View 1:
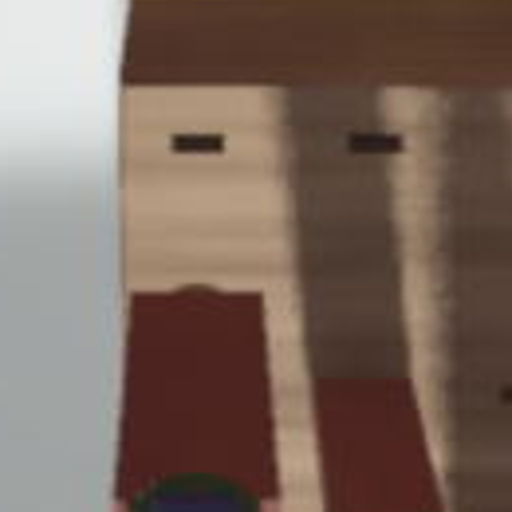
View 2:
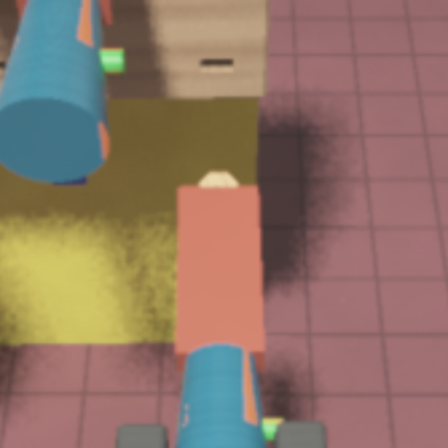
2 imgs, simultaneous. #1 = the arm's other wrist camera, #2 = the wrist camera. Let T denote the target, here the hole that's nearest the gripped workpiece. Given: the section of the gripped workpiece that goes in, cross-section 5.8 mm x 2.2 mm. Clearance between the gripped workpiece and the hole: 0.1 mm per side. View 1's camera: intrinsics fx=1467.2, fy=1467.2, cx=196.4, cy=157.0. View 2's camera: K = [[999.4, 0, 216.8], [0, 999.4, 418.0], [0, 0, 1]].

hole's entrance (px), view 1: (197, 143)
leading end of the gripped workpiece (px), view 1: (196, 288)
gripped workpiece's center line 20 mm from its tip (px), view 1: (196, 404)
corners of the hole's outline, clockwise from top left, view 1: (170, 132), (225, 133), (224, 153), (170, 153)
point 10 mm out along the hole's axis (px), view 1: (197, 180)
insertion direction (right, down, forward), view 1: [0.00, -0.40, 0.92]
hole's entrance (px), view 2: (216, 65)
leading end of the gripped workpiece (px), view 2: (218, 174)
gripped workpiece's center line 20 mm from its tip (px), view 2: (219, 272)
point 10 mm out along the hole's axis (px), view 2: (217, 103)
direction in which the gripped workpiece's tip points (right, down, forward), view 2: [-0.01, -0.84, 0.53]
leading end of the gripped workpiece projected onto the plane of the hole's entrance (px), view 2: (216, 54)
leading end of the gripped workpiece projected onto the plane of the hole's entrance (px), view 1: (197, 161)
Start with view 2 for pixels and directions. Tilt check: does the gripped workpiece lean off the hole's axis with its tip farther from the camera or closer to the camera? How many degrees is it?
1 degree closer
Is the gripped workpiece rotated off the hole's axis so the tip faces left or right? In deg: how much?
0 degrees
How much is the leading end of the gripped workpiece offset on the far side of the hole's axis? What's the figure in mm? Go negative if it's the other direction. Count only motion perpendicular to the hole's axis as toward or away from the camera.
-2.2
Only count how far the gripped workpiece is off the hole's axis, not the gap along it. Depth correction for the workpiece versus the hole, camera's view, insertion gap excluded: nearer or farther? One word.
farther
